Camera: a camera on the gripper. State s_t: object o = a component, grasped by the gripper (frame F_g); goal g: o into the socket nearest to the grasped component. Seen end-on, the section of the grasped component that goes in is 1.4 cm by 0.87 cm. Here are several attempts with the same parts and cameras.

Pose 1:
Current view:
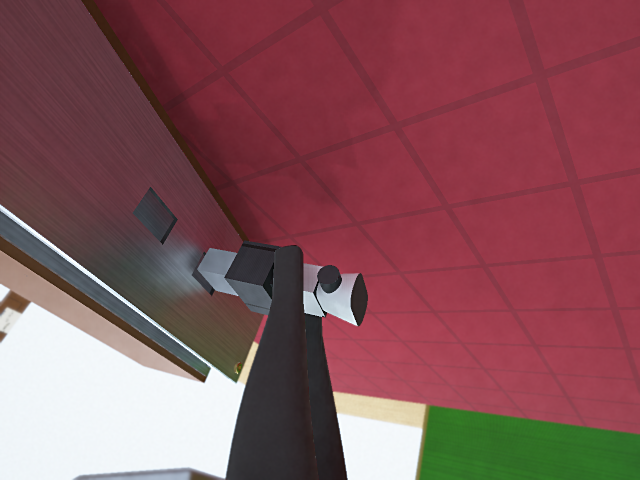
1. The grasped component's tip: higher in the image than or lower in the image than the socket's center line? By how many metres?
0.002 m higher
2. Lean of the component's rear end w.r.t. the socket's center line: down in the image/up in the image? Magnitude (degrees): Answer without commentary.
3° down
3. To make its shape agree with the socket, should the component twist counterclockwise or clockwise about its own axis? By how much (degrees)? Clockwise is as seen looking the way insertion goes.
1° counterclockwise

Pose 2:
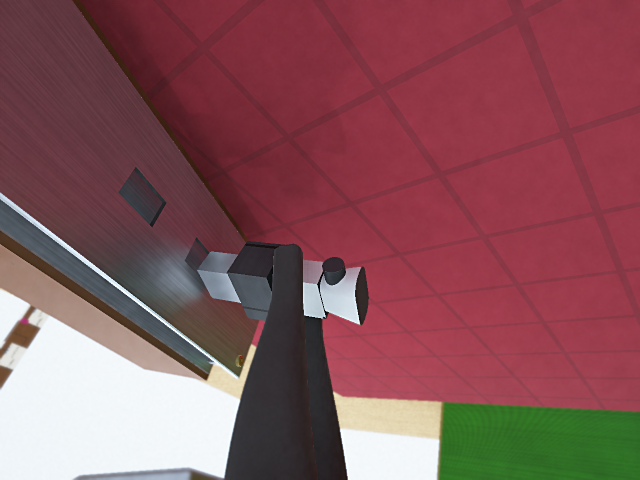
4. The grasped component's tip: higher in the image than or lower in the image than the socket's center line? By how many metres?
0.004 m lower
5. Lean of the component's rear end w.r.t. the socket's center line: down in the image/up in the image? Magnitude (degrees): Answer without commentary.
4° down
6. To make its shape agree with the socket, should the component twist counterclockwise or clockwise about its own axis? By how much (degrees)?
12° counterclockwise

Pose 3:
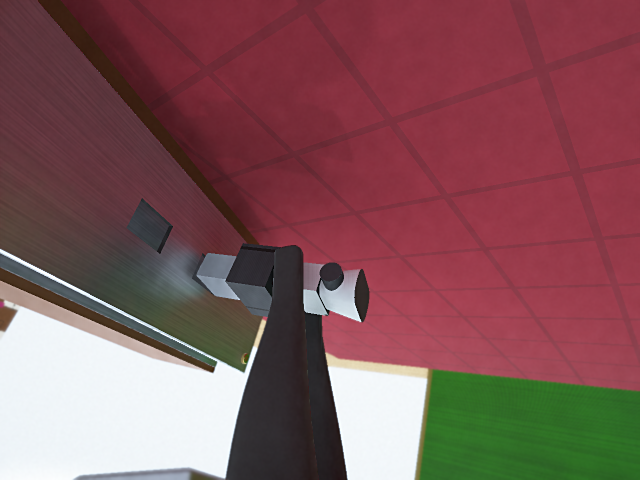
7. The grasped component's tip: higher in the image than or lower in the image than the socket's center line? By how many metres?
0.000 m
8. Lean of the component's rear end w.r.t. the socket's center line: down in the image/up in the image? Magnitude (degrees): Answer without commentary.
0°
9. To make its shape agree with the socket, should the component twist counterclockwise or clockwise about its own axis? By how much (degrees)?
7° counterclockwise

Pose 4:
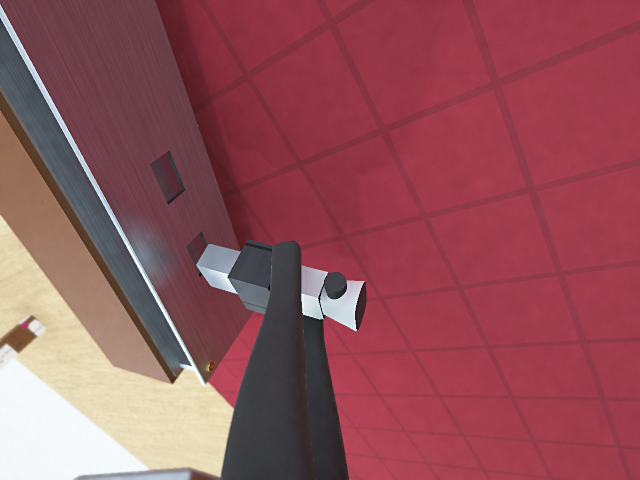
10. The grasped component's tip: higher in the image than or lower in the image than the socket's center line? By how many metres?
0.003 m lower
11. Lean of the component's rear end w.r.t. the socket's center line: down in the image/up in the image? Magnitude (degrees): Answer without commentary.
6° down
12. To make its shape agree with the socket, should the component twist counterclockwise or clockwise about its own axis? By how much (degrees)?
16° clockwise

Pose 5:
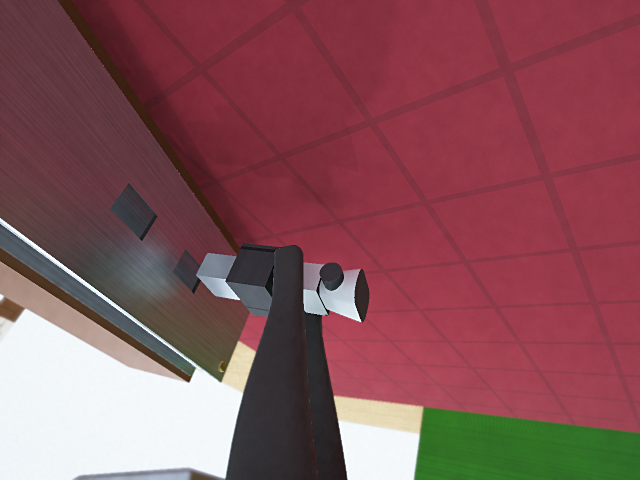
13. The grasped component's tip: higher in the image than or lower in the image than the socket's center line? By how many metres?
0.000 m
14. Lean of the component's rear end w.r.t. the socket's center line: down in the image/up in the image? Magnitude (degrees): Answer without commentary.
0°
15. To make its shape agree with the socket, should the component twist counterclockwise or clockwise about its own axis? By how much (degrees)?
0°

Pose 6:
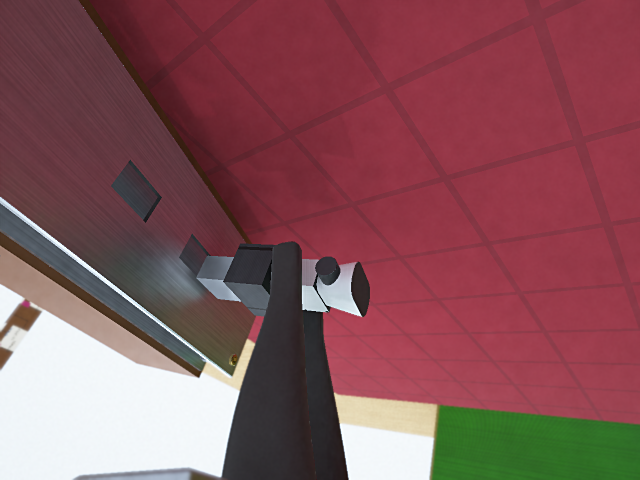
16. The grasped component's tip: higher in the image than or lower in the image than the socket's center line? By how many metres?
0.006 m lower
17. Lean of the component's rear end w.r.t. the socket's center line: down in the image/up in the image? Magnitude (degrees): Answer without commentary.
2° up
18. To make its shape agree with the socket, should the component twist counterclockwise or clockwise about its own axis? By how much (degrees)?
0°

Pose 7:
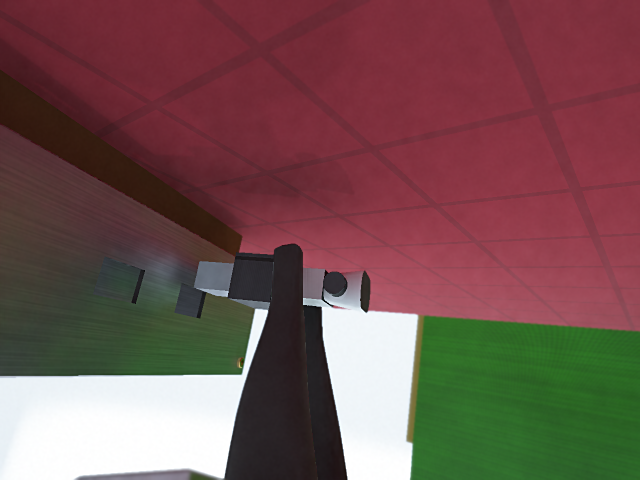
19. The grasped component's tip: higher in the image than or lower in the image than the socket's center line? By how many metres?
0.008 m higher
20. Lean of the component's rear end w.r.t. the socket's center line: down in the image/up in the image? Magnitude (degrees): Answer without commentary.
2° up
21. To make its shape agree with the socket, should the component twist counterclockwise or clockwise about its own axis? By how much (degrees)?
0°
